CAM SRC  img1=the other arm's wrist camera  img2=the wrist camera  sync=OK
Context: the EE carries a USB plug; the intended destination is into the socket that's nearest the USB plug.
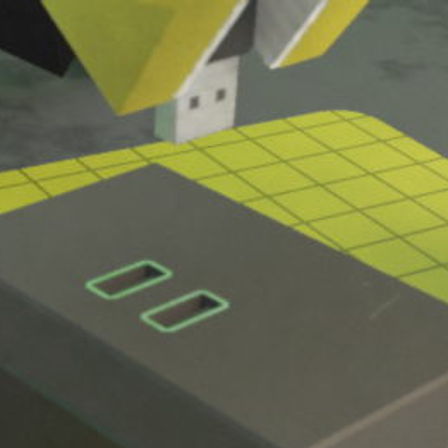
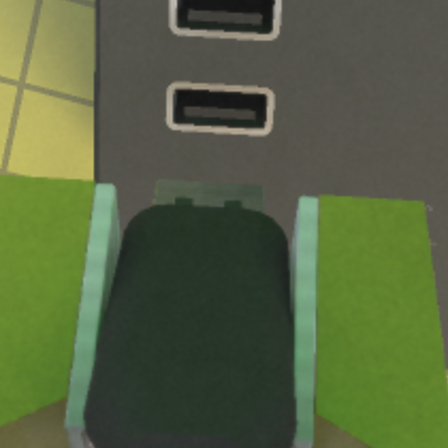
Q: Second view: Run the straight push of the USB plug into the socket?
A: Yes. It's lined up and straight, so guide it straight in.
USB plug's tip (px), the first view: (194, 131)
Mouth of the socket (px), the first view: (185, 310)
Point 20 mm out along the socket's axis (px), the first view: (191, 193)
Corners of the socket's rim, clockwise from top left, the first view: (144, 317), (202, 292), (224, 305), (167, 329)
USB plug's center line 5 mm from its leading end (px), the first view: (196, 98)
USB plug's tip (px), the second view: (209, 199)
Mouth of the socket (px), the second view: (219, 108)
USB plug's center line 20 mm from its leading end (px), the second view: (202, 285)
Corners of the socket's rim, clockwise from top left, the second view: (173, 87), (268, 93), (265, 129), (172, 123)
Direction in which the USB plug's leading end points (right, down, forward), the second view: [0.02, -0.44, 0.90]
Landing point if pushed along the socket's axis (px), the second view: (219, 108)
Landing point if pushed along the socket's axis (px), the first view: (184, 310)
